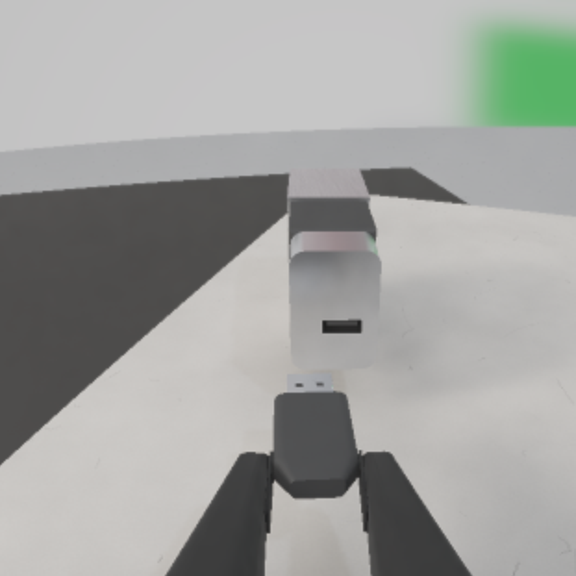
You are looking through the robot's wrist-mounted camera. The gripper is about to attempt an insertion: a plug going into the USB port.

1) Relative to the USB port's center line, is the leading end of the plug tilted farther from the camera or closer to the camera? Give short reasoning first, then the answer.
Leading end at (308, 380)
30 mm back along its center line: (314, 450)
If it were straight, that would be at (310, 456)
The difference has a component of 5.6 px closer to the camera
At about 3.19 px/mm, that's 5.6 / 3.19 = 1.8 mm
Its tail end leans asin(1.8 / 30) = 3° that way, so its leading end points farther from the camera
=> Farther
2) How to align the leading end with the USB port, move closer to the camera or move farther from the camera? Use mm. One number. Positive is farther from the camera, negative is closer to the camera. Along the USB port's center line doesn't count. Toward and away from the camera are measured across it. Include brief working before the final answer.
Leading end at (308, 380), USB port at (342, 326)
Gap along the axis ≈ 26.5 mm
Pushed straight in, it lands at (307, 330)
Its miss has a component of 1.3 px farther from the camera
Scale that way ≈ 2.77 px/mm
Offset = 1.3 / 2.77 = 0.5 mm
=> -0.5
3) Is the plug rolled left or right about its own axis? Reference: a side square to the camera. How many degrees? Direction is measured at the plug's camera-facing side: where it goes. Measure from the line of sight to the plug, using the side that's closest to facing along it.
Right, 3°
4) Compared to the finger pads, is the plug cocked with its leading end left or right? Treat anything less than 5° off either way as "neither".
neither
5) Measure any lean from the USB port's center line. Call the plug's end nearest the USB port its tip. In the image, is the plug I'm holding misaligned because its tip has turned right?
No
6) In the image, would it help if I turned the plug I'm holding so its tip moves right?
Yes
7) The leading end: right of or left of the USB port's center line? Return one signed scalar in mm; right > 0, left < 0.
-10.7
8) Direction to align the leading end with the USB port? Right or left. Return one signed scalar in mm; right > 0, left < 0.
10.7
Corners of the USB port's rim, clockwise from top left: (322, 320), (362, 319), (361, 333), (322, 333)
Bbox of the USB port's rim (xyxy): [322, 319, 362, 333]
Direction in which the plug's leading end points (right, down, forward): [-0.09, -0.28, 0.96]
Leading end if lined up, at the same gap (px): (348, 376)
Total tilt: 4°
